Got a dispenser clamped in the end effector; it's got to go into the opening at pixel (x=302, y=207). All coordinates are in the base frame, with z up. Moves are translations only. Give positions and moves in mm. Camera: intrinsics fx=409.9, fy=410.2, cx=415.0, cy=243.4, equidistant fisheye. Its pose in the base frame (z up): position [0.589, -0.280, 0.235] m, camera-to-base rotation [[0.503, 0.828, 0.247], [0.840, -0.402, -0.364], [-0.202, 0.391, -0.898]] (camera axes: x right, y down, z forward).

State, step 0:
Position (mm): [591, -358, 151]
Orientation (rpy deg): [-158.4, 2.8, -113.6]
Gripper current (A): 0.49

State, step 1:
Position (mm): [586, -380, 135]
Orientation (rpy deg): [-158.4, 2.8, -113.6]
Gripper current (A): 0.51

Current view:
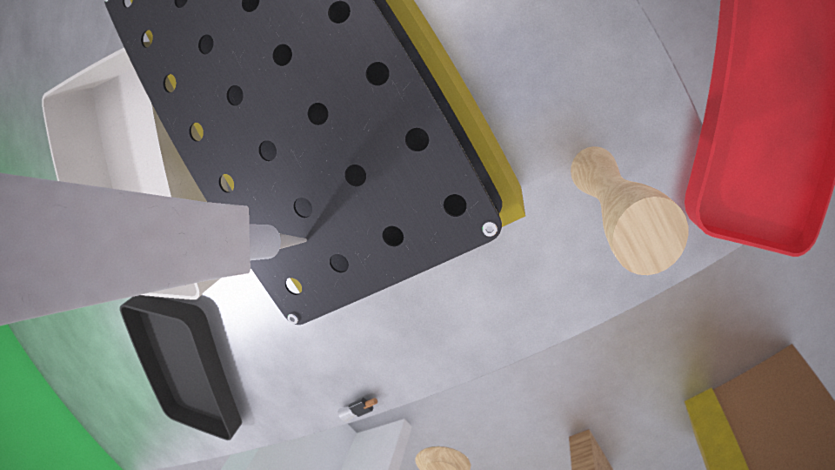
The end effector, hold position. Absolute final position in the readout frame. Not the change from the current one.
[586, -380, 135]
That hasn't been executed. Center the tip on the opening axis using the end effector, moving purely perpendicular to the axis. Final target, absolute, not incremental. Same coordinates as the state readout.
[573, -372, 135]
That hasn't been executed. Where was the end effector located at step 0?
[591, -358, 151]
